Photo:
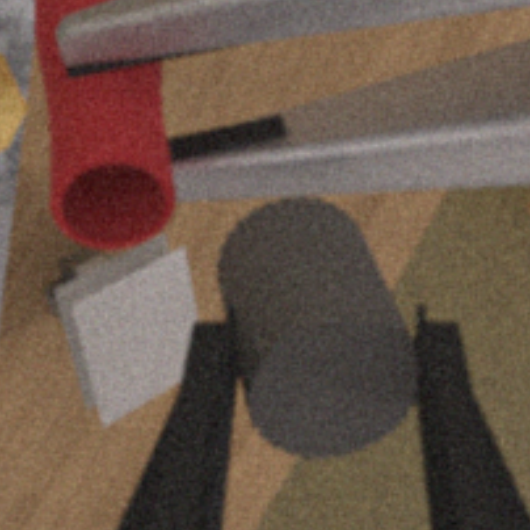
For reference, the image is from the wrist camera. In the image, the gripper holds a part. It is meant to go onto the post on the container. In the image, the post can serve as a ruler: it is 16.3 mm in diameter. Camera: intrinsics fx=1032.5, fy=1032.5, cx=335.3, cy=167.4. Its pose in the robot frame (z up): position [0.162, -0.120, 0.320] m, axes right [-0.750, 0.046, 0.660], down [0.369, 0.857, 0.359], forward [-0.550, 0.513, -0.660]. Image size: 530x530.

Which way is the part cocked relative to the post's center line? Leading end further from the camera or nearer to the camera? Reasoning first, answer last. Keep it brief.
If it were straight, the part would be seen about 43° from end-on
It's seen about 36° from end-on
Its back end leans 43 - 36 = 7° nearer to the camera, so its leading end points further from the camera
Final answer: Further
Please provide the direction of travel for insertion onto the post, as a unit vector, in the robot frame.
[-0.48, -0.12, -0.87]
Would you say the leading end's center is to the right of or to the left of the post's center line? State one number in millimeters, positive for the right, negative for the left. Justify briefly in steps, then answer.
Leading end at [291, 261], post at [114, 204]
Gap along the axis ≈ 2.4 mm
Pushed straight on, it lands at [288, 250]
Its miss has a component of 162.2 px to the right
Scale that way ≈ 7.35 px/mm
Offset = 162.2 / 7.35 = 22.1 mm
Final answer: +22.1
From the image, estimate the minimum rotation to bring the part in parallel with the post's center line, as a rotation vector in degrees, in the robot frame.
[-7, 1, 4]
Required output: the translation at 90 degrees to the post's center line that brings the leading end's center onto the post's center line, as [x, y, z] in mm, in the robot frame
[20.7, -13.1, -9.6]
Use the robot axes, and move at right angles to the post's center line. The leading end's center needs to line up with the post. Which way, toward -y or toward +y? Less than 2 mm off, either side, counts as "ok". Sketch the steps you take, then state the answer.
Move to the right ≈ -22.1 mm, along [-0.87, -0.05, 0.49]
Move further from the camera ≈ -14.2 mm, along [-0.10, 0.99, -0.08]
y: -22.1 × -0.05 + -14.2 × 0.99 = -13.0 mm
Final answer: -y
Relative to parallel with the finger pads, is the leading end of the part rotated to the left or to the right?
Left
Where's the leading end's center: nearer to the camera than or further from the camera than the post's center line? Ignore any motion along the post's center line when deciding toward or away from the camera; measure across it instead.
Further
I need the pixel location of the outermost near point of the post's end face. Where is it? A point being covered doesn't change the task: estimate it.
[101, 155]
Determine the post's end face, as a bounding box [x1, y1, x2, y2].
[50, 154, 176, 251]
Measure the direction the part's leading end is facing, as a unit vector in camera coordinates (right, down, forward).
[-0.23, -0.48, 0.85]
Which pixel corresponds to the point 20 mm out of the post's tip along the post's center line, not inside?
[123, 310]
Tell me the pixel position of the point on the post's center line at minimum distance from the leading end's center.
[115, 216]
